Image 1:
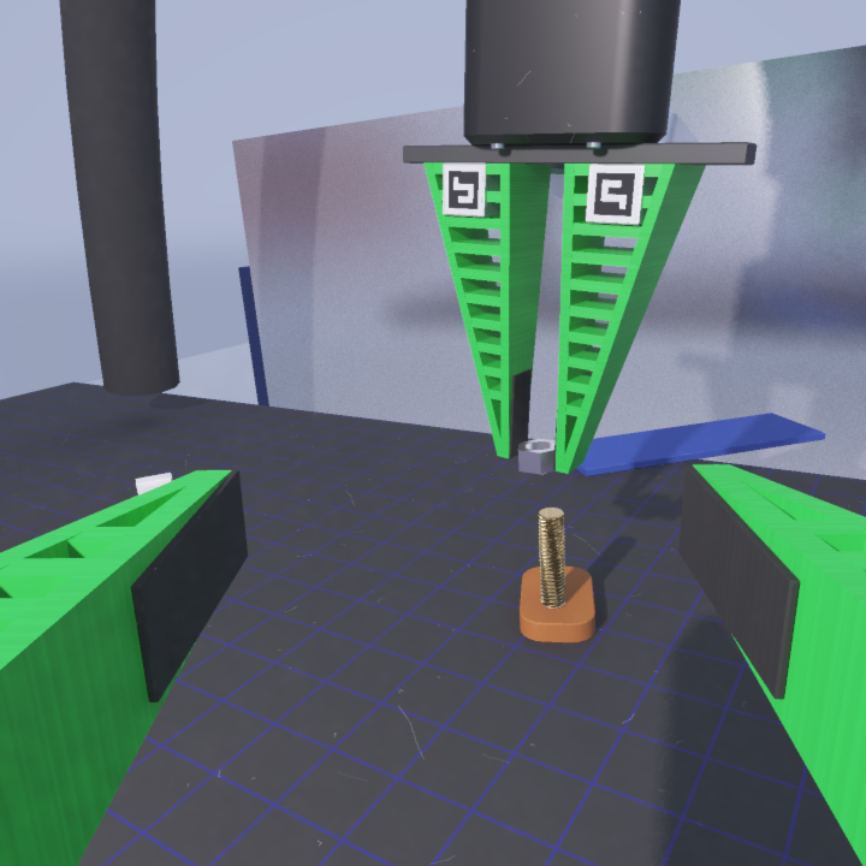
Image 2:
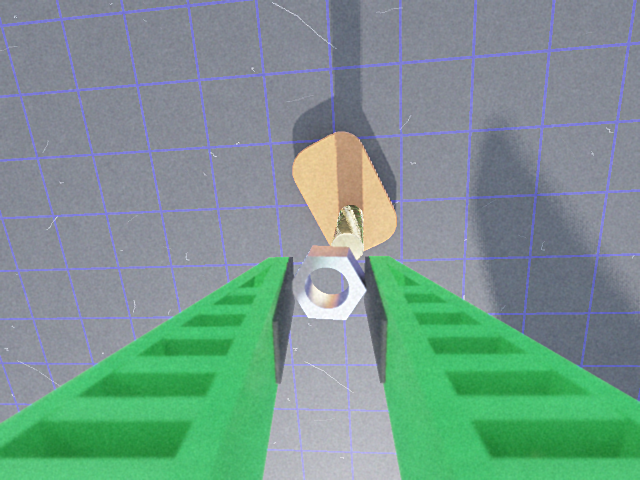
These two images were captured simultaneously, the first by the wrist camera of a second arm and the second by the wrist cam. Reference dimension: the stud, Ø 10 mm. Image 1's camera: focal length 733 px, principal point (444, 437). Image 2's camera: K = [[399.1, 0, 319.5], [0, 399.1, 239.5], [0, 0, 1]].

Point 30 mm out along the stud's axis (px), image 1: (549, 438)
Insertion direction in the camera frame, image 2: [0.10, -0.30, 0.95]
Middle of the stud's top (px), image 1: (551, 512)
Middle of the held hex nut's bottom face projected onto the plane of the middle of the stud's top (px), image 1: (541, 511)
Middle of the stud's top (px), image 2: (347, 248)
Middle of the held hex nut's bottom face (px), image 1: (540, 467)
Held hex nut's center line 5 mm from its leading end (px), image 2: (328, 282)
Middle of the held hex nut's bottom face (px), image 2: (330, 275)
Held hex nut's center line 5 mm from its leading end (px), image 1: (539, 454)
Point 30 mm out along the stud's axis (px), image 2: (342, 290)
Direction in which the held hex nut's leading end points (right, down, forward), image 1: [0.08, 0.96, 0.27]
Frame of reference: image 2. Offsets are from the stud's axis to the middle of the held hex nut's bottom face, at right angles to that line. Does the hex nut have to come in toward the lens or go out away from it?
in
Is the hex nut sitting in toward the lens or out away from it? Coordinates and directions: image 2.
out
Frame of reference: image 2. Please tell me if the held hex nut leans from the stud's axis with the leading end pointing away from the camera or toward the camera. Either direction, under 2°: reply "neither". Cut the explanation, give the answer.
neither
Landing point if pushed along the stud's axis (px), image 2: (335, 252)
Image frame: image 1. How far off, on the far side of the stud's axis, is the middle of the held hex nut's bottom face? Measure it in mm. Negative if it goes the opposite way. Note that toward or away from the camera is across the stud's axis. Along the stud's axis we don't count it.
0.7
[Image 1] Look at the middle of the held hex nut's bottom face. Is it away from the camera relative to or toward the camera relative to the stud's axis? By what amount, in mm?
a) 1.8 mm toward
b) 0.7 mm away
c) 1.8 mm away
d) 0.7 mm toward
b
